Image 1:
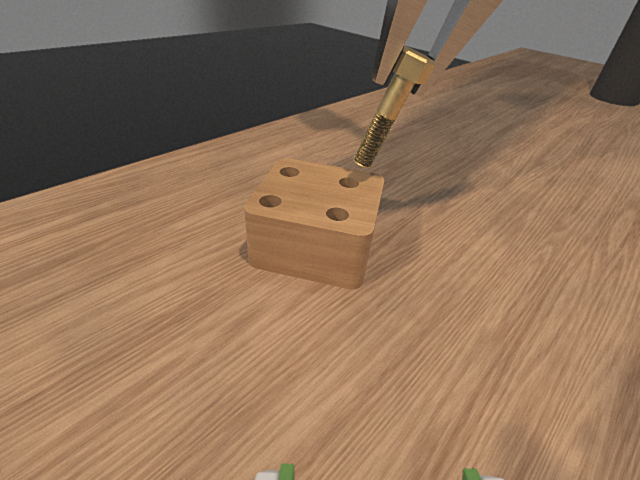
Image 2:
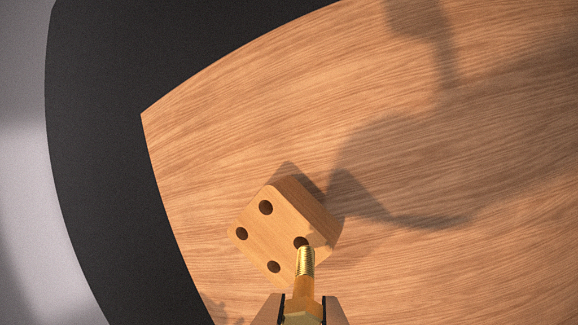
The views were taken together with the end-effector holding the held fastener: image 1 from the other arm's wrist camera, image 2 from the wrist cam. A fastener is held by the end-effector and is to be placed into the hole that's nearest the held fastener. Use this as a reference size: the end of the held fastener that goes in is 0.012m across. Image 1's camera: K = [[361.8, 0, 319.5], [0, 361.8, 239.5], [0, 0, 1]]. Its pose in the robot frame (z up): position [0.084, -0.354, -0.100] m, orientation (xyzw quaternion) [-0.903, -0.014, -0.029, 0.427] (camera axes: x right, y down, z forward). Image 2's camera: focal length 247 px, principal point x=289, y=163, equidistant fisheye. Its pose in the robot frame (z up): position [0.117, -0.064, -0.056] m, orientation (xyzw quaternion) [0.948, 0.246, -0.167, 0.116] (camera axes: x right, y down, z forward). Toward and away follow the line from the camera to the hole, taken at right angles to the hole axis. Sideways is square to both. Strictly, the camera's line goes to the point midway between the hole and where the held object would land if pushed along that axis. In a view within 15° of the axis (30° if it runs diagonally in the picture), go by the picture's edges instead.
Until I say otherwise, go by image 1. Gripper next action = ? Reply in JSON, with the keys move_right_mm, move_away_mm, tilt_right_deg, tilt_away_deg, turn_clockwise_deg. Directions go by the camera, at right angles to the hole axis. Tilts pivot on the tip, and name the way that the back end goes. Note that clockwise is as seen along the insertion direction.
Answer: {"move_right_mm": -5.9, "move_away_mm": -5.2, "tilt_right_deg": -17, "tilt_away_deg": -4, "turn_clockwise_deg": 0}
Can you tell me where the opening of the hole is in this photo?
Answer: x=348, y=182
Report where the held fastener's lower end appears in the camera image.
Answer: x=361, y=163
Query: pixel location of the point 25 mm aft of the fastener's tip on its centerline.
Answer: x=381, y=124
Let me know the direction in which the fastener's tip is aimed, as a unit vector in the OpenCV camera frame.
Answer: [-0.37, 0.73, 0.57]
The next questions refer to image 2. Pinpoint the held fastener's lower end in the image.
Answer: x=306, y=251
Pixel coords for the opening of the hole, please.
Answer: x=301, y=243
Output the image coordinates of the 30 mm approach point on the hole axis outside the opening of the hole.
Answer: x=285, y=263
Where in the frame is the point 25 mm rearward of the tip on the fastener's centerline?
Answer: x=304, y=275
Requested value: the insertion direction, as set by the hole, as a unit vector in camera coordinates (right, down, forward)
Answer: [0.37, -0.14, 0.92]
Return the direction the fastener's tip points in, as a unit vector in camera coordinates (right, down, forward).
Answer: [0.10, -0.27, 0.96]
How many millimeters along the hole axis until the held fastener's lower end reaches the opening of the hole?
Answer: 11.3 mm
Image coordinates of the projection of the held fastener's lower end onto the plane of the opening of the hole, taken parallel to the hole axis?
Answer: x=311, y=244
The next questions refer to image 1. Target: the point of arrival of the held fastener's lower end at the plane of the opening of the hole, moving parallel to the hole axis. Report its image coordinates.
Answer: x=359, y=179
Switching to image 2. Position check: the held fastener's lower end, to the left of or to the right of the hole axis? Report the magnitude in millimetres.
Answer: 6.4 mm right
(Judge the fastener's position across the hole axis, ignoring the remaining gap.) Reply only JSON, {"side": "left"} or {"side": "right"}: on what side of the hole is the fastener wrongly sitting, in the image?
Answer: {"side": "right"}
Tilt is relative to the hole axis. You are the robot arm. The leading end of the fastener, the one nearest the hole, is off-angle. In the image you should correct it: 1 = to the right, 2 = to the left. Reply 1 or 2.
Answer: 1
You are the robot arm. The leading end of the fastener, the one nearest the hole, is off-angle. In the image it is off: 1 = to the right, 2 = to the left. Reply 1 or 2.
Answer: 2
